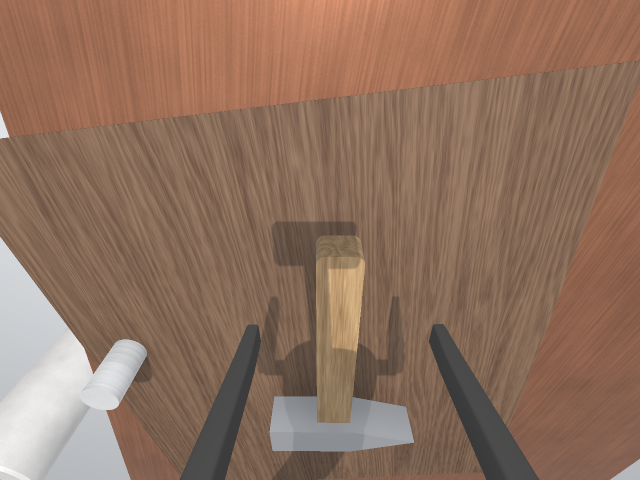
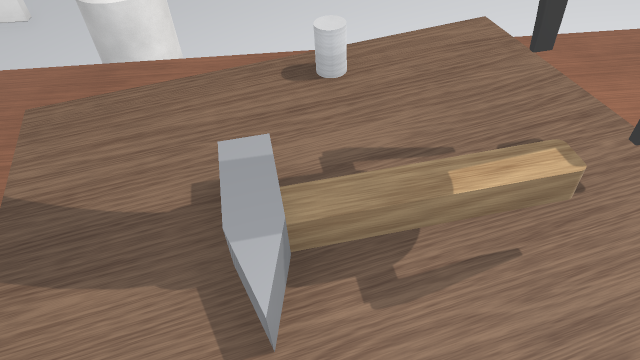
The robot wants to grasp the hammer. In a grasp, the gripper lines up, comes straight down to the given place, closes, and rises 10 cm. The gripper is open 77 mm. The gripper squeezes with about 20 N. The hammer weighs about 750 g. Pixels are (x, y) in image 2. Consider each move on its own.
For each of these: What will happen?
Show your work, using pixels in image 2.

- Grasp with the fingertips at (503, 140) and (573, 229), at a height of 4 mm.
Way in: clear.
The fingers overlap it by 19 mm from their tips.
Width at the pads: 27 mm
Once gripped, the pads press on it head-on.
Weight: about 750 g
Center of mass: (270, 212), 157 mm horizontally from the middle of where it's gripped
That's more twist than the pads can resist.
Answer: It swings in the fingers, since they grip too far from its center of mass.

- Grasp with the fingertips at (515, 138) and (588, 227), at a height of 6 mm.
Way in: clear.
The fingers overlap it by 17 mm from their tips.
Width at the pads: 27 mm
Once gripped, the pads press on it head-on.
Weight: about 750 g
Center of mass: (270, 212), 164 mm horizontally from the middle of where it's gripped
That's more twist than the pads can resist.
Answer: It swings in the fingers, since they grip too far from its center of mass.
